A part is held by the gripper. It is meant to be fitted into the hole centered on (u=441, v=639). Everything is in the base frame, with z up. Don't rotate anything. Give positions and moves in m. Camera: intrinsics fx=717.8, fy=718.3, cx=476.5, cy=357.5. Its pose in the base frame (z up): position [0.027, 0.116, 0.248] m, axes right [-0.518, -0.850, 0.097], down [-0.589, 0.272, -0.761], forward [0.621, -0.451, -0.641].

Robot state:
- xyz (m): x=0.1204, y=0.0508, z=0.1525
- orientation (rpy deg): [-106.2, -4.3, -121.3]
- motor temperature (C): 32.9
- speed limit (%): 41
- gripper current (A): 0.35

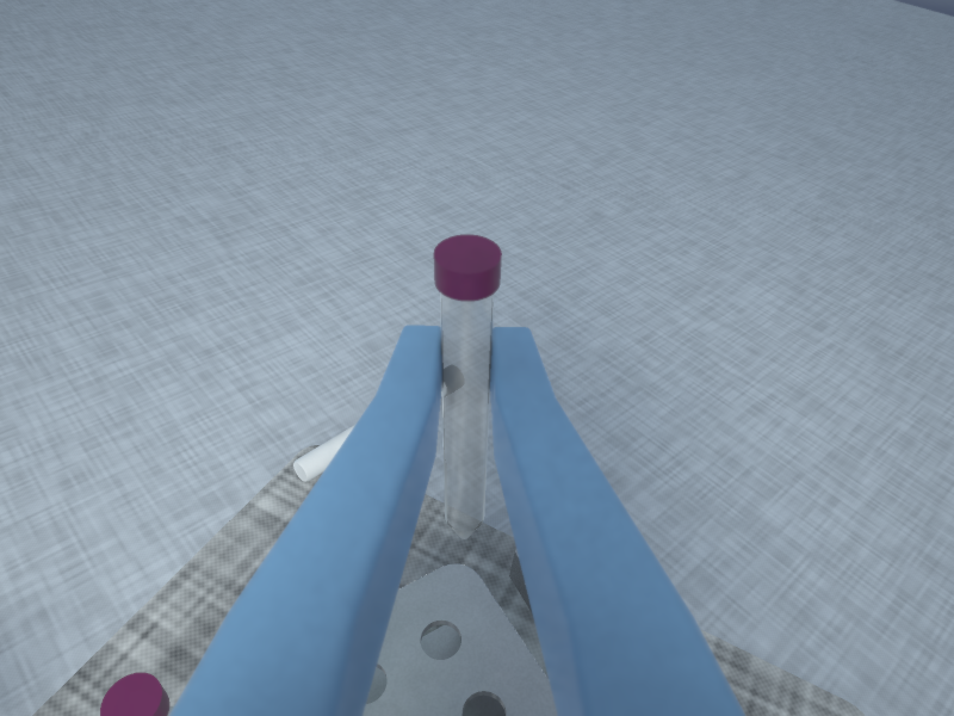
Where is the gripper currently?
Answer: x=0.1204, y=0.0508, z=0.1525

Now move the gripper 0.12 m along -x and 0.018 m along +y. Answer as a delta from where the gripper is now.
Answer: x=-0.1200, y=0.0180, z=0.0000

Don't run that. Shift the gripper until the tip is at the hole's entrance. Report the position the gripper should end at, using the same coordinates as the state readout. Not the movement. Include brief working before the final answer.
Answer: Now at x=0.1204, y=0.0508, z=0.1525
Move by x=-0.0031, y=0.0055, z=-0.0433
x: 0.1204 - 0.0031 = 0.1173
y: 0.0508 + 0.0055 = 0.0563
z: 0.1525 - 0.0433 = 0.1092
So: x=0.1173, y=0.0563, z=0.1092
